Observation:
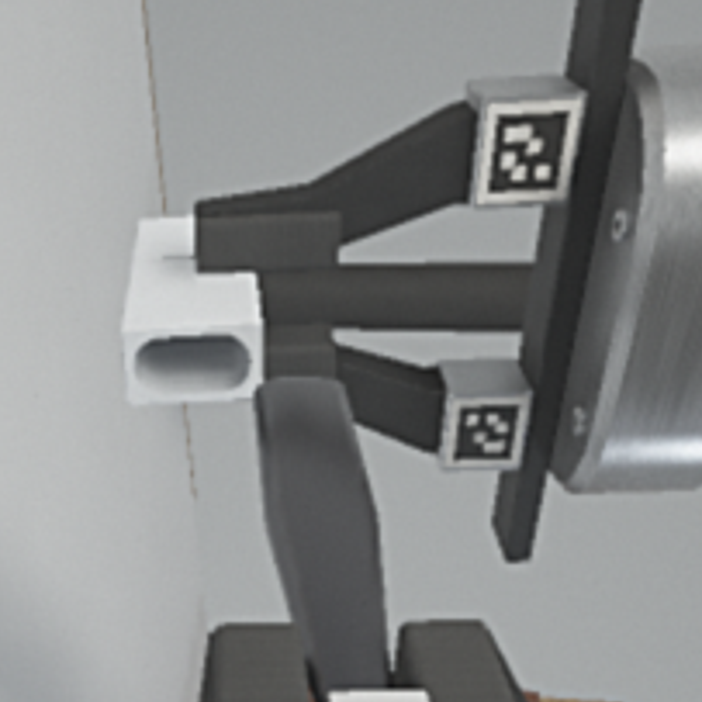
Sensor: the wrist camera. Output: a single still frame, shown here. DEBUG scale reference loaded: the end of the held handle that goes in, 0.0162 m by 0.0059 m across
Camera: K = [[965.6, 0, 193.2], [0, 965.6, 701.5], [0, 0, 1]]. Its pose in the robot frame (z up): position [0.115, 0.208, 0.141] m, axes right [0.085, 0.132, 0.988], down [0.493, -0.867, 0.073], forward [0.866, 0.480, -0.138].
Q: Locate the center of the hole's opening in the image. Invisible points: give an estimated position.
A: (192,365)
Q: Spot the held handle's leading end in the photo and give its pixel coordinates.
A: (296,387)
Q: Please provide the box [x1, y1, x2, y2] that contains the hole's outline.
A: [133, 333, 251, 395]
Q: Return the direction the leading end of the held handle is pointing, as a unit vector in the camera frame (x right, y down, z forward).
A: [0.01, -0.66, 0.75]
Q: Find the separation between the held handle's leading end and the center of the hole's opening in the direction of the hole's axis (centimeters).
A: 0.01
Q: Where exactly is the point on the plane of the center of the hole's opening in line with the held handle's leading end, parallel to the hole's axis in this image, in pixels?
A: (296,386)
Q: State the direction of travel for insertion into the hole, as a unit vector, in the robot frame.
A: [0.33, 0.93, -0.15]
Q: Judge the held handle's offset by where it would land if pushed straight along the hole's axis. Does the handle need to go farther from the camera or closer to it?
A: Closer to the camera, by 6.0 mm.
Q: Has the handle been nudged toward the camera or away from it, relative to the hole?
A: Away from it
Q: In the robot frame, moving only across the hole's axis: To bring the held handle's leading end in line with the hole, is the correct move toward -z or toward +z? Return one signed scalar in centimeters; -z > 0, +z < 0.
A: 1.82
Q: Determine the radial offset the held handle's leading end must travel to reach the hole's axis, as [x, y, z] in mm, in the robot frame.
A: [-5.2, -1.0, -18.2]
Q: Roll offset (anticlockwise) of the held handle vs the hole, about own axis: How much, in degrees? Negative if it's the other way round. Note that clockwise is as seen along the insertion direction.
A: -2
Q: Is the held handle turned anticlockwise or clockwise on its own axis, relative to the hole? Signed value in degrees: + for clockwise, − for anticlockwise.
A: 2
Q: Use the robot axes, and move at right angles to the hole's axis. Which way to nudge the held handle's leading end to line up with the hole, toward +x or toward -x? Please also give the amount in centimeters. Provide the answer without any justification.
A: 0.52 cm -x
